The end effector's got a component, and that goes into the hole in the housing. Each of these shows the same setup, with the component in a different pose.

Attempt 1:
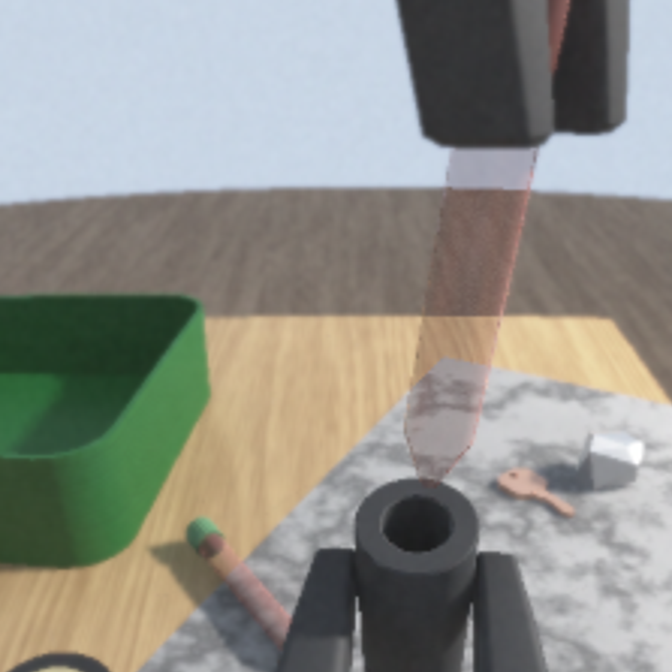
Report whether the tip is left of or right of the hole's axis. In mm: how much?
Right, 1.5 mm

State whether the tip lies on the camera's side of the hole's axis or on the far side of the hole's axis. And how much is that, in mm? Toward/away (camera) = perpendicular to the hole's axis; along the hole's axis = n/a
Camera's side, 3.0 mm

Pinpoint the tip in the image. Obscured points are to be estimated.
(428,483)

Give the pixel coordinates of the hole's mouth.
(416,523)

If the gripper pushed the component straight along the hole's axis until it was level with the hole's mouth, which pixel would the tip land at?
(426,539)

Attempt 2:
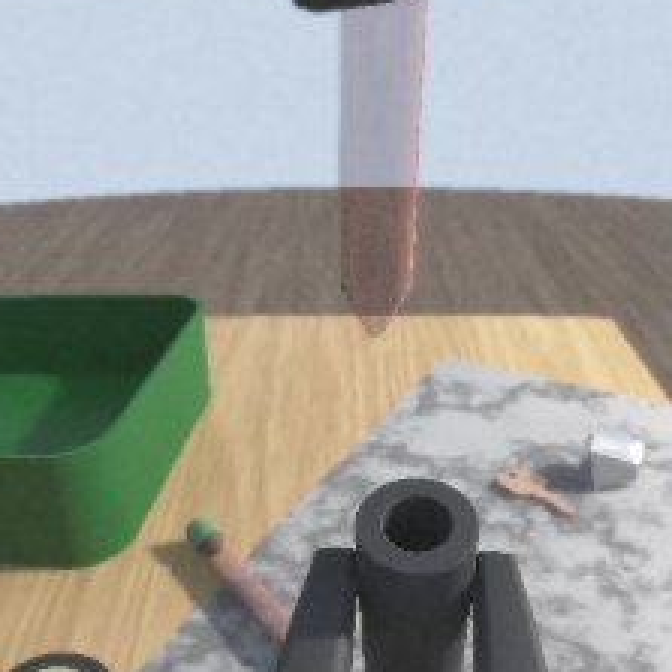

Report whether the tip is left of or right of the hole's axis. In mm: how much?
Left, 6.2 mm

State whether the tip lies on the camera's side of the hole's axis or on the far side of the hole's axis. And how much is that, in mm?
Far side, 12.8 mm

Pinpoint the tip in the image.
(374,331)

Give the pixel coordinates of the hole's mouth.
(416,523)

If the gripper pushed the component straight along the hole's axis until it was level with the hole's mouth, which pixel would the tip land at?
(377,461)

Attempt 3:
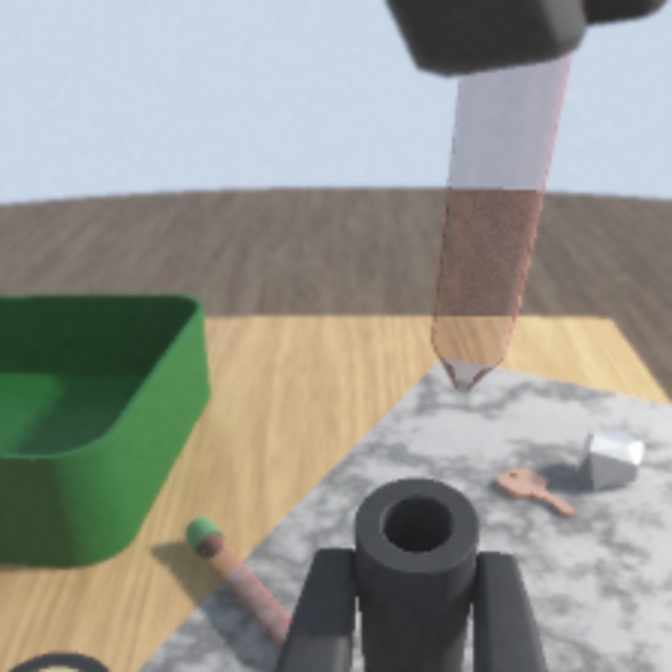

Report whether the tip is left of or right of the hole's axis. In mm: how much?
Right, 5.4 mm

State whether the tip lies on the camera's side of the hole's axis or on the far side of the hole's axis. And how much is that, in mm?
Camera's side, 0.8 mm

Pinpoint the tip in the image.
(462,384)

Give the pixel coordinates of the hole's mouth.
(416,523)

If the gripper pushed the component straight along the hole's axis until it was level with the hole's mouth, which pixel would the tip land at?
(451,529)
